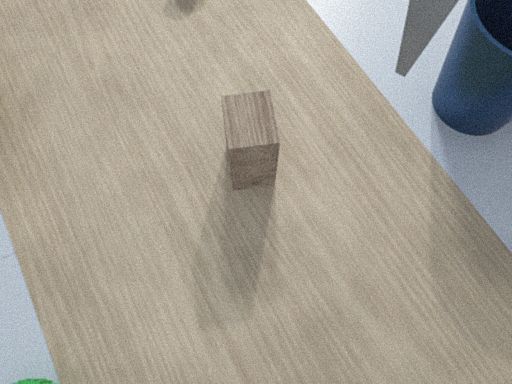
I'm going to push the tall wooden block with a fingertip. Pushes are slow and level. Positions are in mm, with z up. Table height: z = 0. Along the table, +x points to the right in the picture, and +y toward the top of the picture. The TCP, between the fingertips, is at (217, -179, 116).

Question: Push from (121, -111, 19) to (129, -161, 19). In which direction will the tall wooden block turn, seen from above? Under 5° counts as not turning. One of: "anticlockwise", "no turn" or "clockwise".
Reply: anticlockwise
